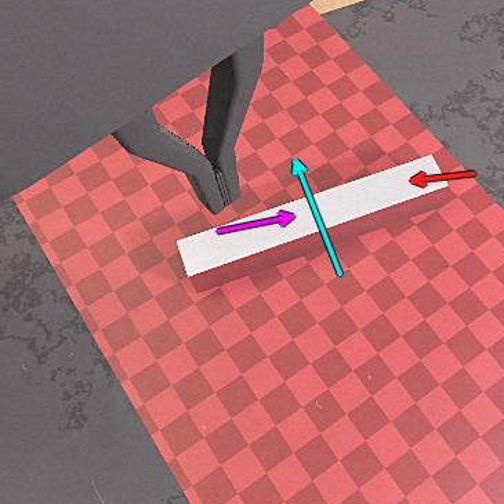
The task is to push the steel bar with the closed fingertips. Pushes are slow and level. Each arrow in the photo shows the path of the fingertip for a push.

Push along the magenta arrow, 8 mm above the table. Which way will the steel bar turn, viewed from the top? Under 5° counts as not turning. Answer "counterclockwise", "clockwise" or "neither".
neither
